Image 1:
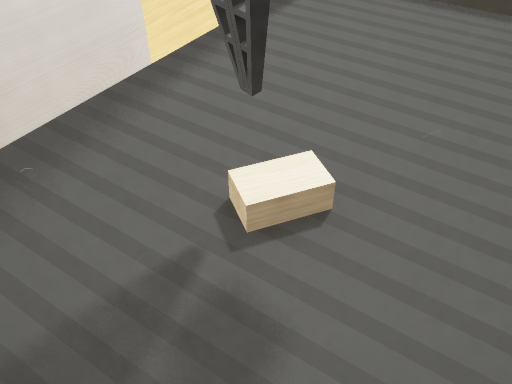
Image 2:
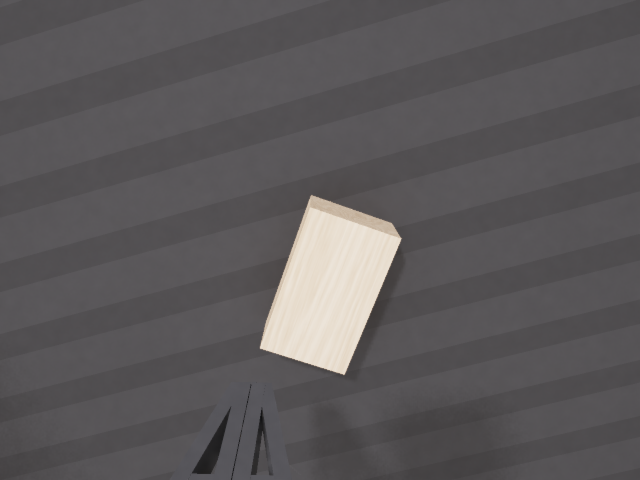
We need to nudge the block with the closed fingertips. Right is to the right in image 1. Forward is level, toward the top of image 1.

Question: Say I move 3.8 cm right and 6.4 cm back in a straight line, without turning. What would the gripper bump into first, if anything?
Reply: Nothing
